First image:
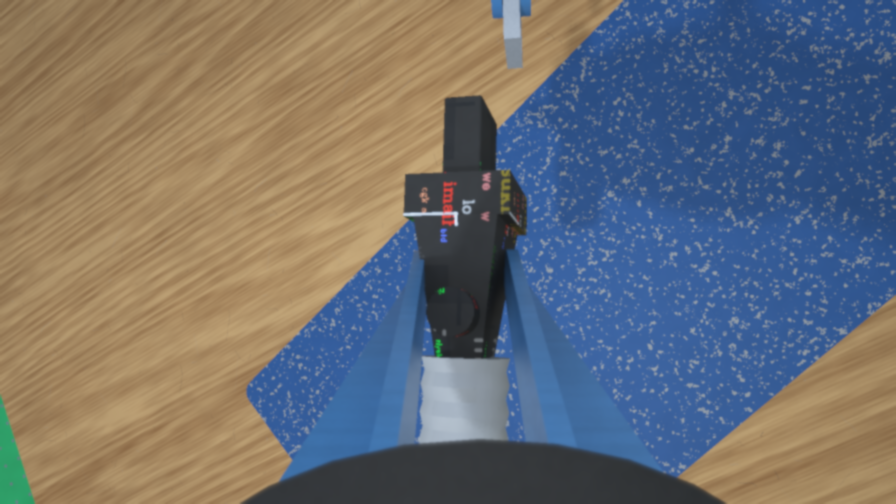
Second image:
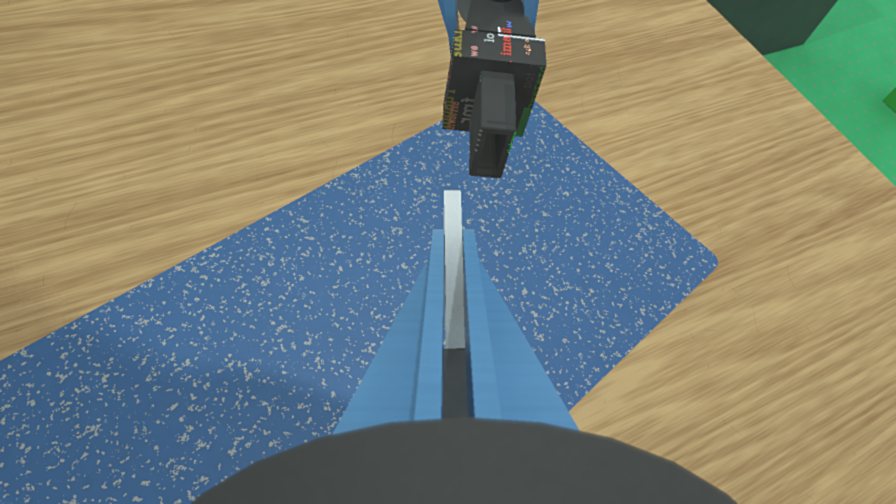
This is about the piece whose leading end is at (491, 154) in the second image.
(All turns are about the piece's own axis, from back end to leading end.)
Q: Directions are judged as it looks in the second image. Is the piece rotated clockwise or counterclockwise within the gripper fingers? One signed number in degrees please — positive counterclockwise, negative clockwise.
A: -13
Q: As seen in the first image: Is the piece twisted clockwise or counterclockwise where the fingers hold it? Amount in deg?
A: Counterclockwise, 13°
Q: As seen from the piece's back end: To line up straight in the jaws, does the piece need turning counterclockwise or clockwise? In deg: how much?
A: Clockwise, 13°
